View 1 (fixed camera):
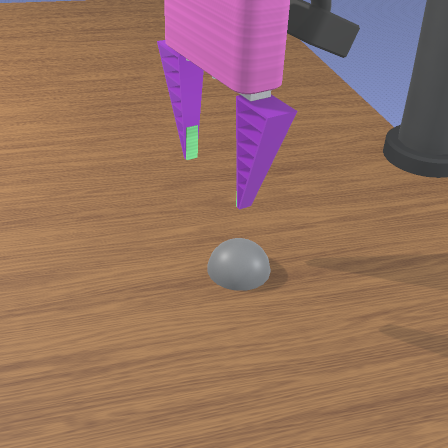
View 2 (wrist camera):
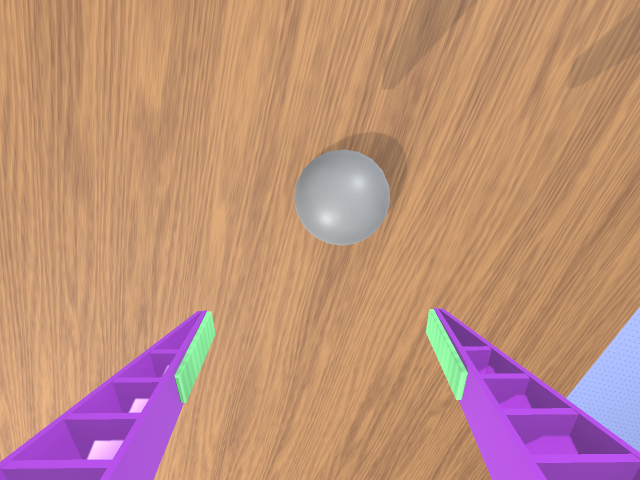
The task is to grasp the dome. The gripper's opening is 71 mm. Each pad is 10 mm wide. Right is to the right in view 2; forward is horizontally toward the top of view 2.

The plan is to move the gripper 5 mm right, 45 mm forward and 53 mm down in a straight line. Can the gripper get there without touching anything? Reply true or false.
true
